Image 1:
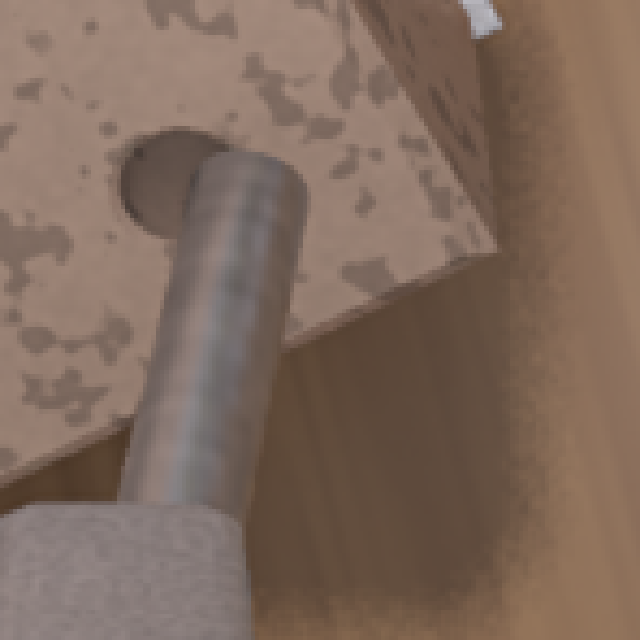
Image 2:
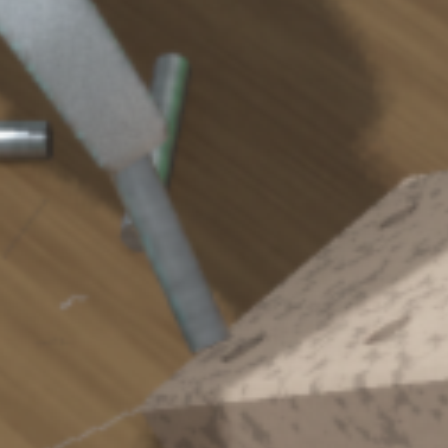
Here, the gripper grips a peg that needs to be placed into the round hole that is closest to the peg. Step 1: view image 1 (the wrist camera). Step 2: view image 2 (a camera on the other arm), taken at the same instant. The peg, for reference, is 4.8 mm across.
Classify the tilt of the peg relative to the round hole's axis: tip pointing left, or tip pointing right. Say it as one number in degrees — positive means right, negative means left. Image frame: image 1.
+8
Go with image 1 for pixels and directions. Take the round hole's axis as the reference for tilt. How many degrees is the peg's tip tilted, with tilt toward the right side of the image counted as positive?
8°
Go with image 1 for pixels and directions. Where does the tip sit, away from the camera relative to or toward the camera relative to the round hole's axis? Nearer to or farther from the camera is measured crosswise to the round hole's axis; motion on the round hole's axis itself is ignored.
toward
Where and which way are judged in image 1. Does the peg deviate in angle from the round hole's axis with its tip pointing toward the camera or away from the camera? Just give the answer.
toward
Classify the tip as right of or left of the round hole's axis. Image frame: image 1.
right
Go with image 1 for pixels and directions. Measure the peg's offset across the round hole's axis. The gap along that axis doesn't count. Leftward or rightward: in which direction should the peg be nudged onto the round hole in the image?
Leftward
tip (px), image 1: x=250, y=193
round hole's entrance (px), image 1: x=181, y=191
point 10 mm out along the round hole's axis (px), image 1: x=175, y=317
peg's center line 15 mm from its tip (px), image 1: x=187, y=484
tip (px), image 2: x=211, y=345
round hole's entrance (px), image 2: x=242, y=346
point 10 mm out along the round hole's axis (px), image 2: x=193, y=268
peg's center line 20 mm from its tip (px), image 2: x=132, y=172
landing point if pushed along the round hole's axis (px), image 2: x=221, y=362
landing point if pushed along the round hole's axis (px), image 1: x=250, y=168
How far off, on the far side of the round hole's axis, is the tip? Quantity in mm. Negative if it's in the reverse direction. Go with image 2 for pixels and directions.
-1.1
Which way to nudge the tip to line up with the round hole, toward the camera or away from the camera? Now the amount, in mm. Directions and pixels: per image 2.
away, 1.1 mm
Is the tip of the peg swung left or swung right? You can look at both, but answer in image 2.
It's swung left.
